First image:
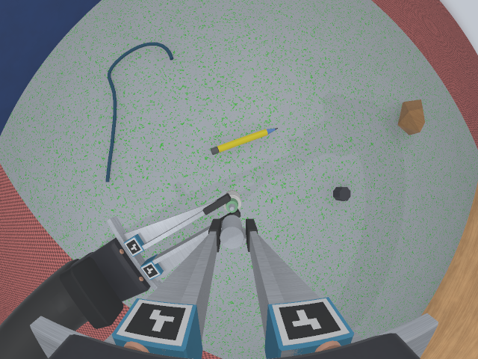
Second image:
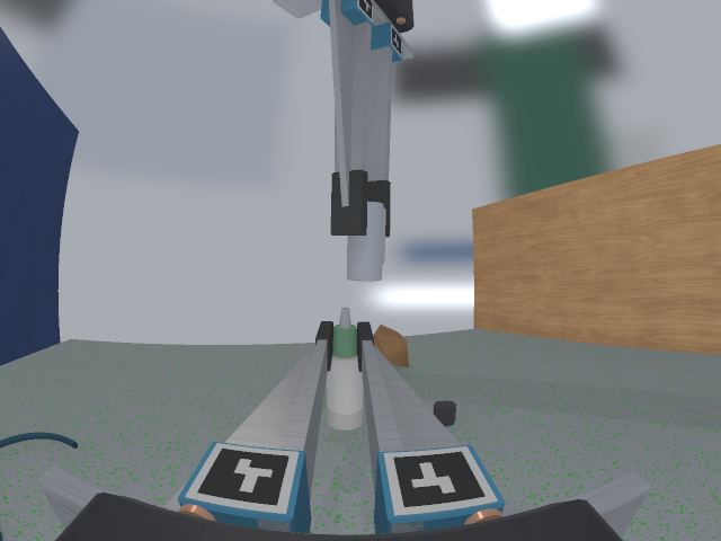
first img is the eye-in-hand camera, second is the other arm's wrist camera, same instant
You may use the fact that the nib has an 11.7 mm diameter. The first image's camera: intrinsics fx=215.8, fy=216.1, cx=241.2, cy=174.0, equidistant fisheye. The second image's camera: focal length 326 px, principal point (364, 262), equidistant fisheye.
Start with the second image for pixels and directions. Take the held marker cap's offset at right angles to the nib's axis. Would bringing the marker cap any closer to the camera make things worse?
Yes
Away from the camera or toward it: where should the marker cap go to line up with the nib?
Away from it
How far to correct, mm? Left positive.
8 mm
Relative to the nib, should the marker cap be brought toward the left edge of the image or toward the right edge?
It should be brought toward the left edge.
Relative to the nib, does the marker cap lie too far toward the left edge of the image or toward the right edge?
It lies too far toward the right edge.
